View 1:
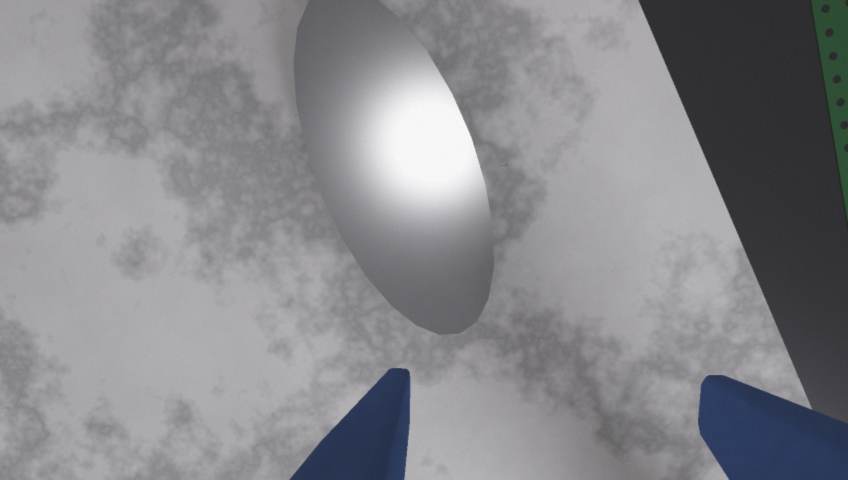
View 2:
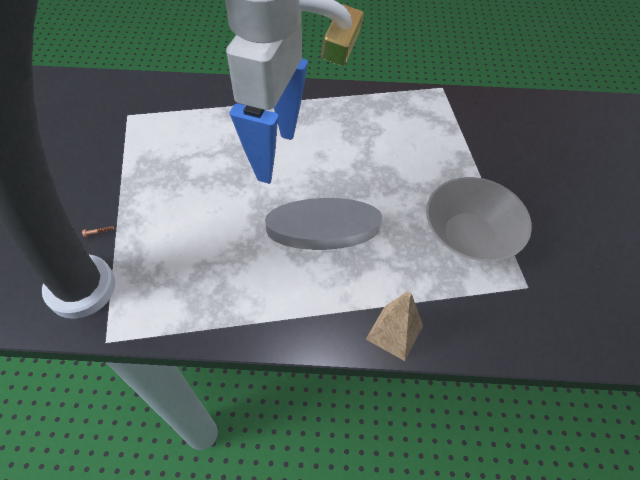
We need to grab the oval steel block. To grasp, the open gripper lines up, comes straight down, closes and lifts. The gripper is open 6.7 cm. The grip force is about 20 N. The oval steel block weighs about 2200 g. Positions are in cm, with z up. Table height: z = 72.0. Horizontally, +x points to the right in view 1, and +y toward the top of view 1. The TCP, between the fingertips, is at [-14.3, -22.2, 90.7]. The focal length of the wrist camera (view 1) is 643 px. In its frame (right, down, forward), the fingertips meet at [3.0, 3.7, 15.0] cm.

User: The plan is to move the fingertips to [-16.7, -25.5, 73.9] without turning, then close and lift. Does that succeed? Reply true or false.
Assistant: false
